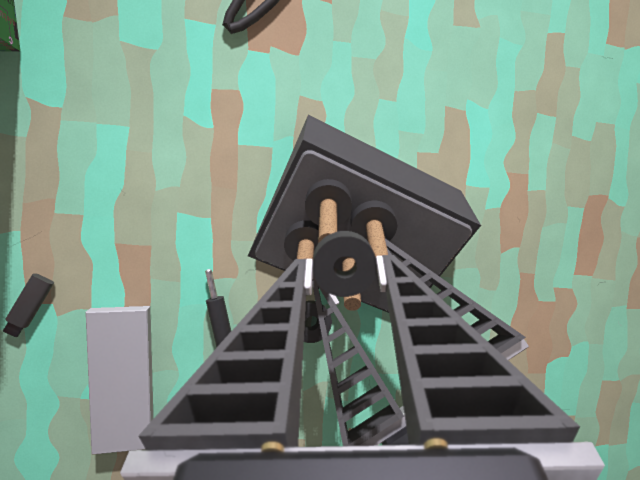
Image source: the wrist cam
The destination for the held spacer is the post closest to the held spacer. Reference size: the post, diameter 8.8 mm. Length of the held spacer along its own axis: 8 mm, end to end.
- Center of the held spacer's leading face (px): (343, 260)
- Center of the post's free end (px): (327, 241)
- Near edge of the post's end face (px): (327, 233)
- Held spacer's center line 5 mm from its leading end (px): (344, 264)
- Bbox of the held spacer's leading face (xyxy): [312, 230, 374, 289]
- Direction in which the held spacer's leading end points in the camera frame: [-0.03, -0.29, 0.96]
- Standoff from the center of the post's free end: 23 mm
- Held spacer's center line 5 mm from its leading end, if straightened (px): (343, 267)
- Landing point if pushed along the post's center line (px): (342, 232)

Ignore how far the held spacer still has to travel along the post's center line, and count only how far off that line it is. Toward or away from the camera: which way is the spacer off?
Toward the camera

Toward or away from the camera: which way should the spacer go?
Away from the camera

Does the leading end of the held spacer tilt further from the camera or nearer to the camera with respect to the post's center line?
Further
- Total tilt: 15 degrees
